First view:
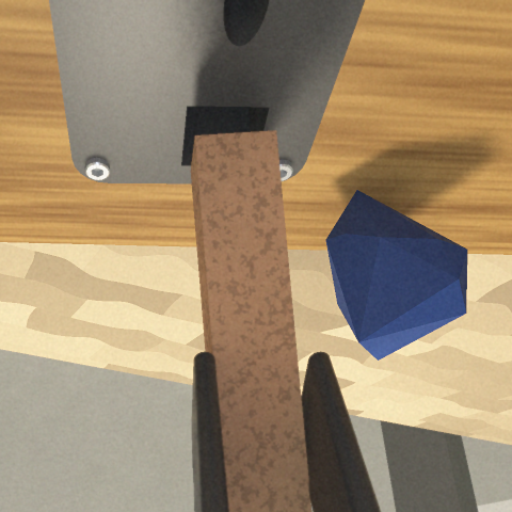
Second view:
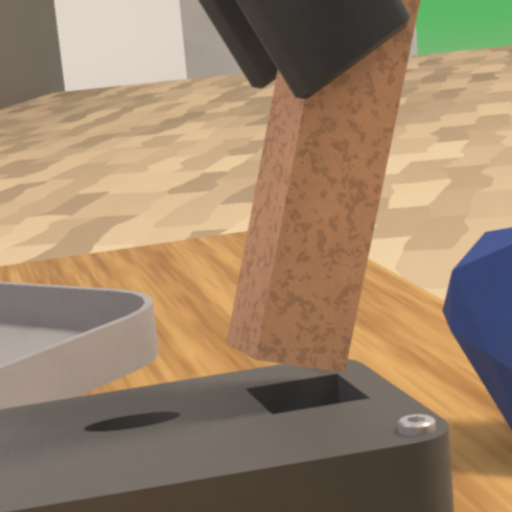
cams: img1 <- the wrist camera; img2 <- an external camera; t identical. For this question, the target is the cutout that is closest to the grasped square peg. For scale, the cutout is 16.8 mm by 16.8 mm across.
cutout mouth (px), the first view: (222, 138)
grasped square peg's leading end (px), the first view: (230, 152)
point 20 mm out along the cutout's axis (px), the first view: (229, 214)
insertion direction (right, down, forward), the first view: [-0.03, -0.93, 0.37]
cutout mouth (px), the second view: (305, 393)
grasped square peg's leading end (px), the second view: (284, 357)
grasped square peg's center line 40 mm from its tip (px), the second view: (330, 120)
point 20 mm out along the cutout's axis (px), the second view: (296, 278)
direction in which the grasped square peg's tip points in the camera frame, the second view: [-0.16, 0.97, 0.16]
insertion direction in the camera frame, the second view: [0.12, 0.96, 0.26]
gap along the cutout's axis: 7 mm
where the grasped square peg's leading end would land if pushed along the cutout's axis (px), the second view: (287, 394)
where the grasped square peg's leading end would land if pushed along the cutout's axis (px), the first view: (228, 127)
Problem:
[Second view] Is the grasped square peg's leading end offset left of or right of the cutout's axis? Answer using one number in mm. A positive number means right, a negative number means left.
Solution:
-3
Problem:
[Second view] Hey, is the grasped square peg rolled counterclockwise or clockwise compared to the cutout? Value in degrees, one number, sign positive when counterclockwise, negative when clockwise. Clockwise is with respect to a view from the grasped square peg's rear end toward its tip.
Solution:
3
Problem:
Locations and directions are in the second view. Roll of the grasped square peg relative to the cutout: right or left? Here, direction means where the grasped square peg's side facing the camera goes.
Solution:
right
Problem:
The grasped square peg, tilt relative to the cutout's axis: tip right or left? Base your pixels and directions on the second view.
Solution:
left
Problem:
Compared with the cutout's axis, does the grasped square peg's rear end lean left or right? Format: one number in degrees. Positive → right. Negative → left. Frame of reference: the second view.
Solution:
16
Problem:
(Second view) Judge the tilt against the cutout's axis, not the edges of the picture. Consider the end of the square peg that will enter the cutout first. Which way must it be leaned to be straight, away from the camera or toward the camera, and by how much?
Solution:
Away from the camera, 8°
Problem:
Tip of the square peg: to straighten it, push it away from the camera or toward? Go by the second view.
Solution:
Away
